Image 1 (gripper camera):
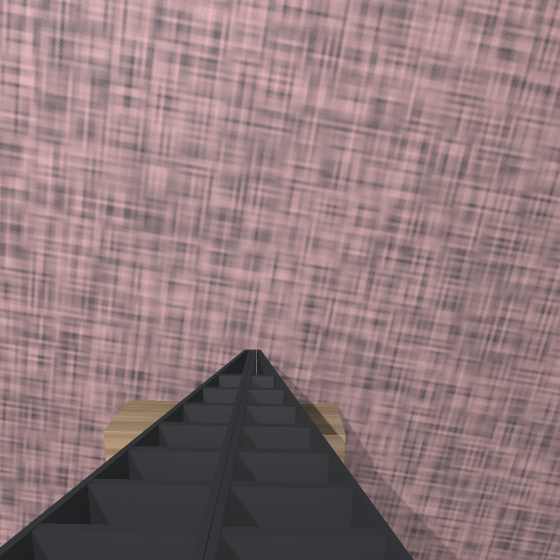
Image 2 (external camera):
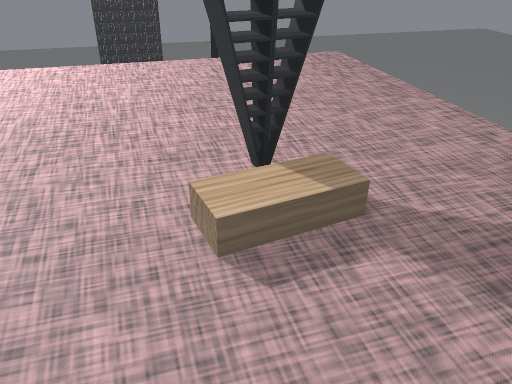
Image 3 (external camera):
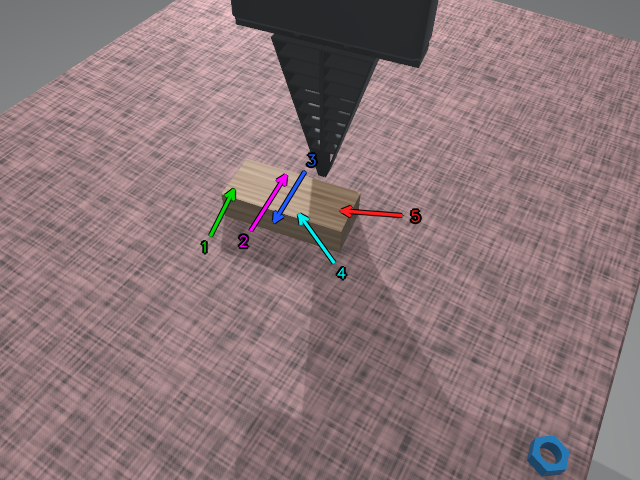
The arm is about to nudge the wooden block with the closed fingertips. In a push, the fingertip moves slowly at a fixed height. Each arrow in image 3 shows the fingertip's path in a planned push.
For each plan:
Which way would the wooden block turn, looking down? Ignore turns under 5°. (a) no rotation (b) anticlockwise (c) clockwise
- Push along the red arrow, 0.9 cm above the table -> a
